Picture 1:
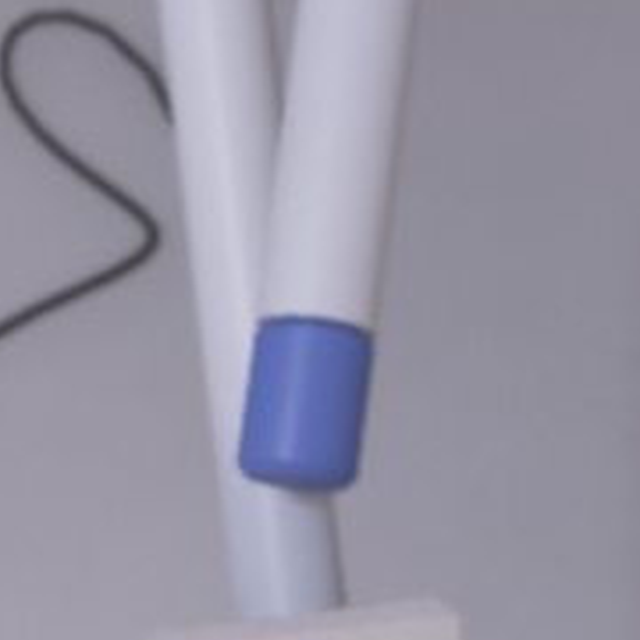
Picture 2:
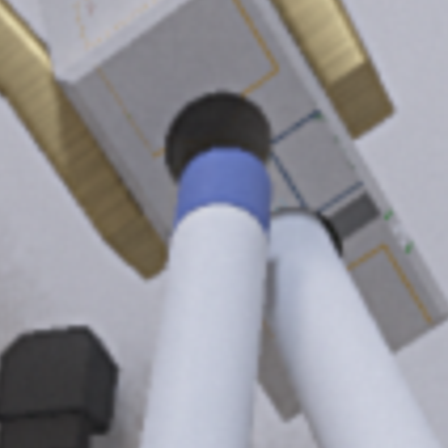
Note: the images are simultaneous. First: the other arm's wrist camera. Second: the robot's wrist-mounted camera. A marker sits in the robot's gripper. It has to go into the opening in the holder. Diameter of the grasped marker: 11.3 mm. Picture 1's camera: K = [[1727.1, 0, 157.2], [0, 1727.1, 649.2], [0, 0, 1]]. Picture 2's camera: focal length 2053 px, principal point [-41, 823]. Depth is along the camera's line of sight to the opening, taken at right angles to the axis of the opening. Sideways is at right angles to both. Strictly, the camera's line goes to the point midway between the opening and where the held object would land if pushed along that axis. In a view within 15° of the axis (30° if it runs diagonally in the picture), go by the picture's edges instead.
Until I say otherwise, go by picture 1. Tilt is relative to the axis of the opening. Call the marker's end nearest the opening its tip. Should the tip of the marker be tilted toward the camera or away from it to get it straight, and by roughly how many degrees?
Away from the camera, 5°
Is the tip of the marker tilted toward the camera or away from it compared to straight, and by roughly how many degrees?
Toward the camera, 5°
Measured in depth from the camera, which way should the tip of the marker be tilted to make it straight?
Away from the camera
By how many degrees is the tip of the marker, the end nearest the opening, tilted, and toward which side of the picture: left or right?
15° to the left
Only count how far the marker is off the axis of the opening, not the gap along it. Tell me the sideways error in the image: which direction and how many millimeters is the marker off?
Right, 1.3 mm
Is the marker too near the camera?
No
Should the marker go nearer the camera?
Yes
